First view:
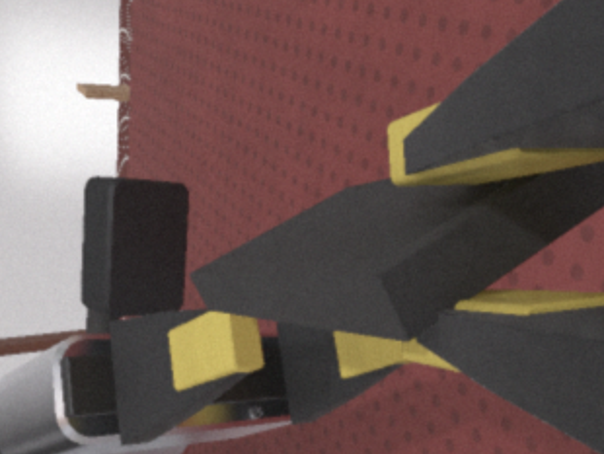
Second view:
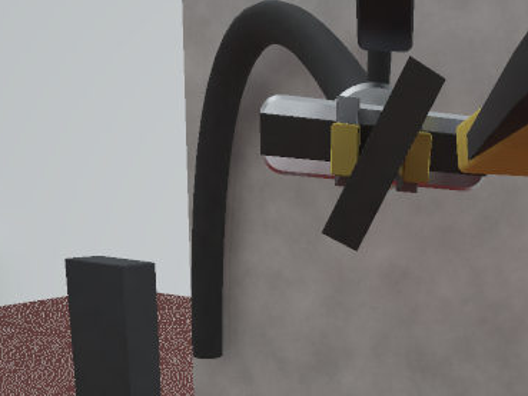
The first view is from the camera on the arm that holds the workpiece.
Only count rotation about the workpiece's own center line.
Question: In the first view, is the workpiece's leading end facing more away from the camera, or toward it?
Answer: Away

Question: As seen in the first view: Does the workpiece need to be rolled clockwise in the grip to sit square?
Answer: Yes
